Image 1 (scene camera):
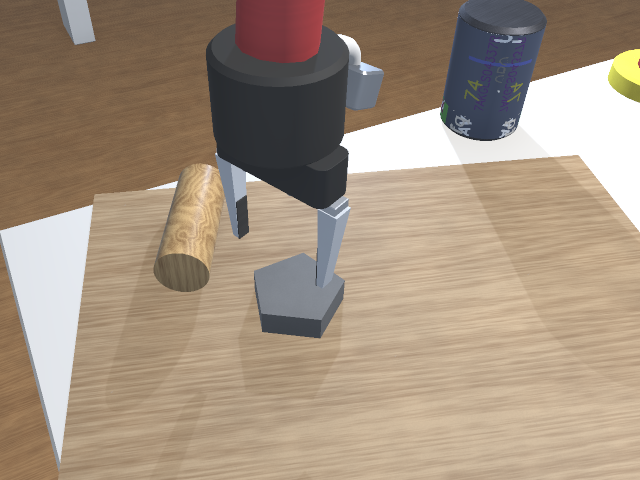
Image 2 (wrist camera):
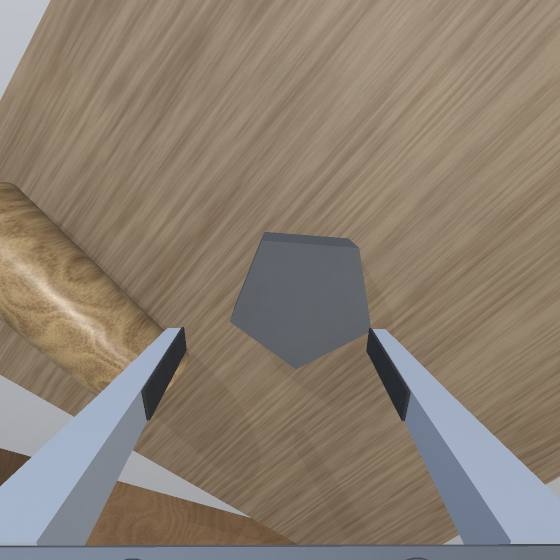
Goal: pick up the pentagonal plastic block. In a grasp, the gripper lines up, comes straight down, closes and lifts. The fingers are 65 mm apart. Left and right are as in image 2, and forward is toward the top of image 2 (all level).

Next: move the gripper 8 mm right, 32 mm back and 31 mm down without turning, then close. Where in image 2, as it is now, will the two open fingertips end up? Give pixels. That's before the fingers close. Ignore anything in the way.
(227, 361) and (358, 362)

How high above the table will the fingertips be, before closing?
10 mm

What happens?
It slips out as the fingers close.

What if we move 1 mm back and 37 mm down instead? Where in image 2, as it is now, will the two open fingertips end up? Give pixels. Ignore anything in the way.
(209, 299) and (344, 300)

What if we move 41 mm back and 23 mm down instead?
(209, 387) and (344, 387)
